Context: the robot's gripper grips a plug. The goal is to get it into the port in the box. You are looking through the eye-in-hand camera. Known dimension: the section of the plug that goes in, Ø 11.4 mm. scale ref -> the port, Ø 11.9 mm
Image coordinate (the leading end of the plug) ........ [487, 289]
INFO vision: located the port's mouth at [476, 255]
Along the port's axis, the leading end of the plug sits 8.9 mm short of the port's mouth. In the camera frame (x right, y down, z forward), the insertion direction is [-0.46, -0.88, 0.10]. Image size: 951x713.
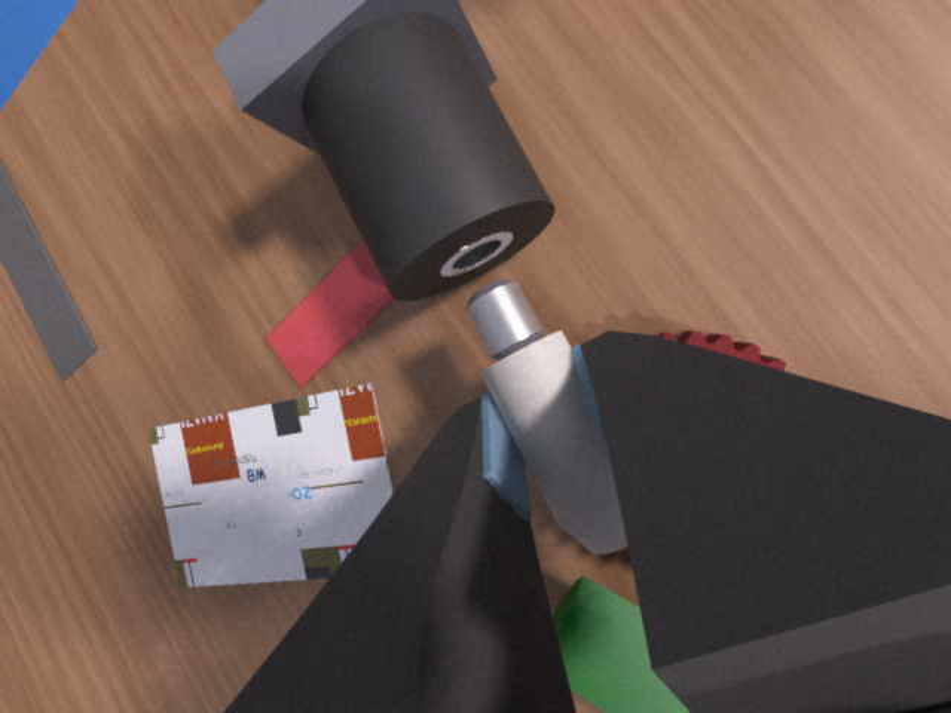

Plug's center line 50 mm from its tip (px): [610, 522]
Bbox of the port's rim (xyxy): [452, 239, 501, 269]
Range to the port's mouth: 10.3 cm
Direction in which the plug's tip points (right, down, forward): [-0.46, -0.88, 0.10]
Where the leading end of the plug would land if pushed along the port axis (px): [467, 250]
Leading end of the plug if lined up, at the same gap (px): [496, 291]
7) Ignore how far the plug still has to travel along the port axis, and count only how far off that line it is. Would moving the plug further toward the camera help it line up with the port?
No
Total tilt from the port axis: 0 degrees
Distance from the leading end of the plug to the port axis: 6.6 mm
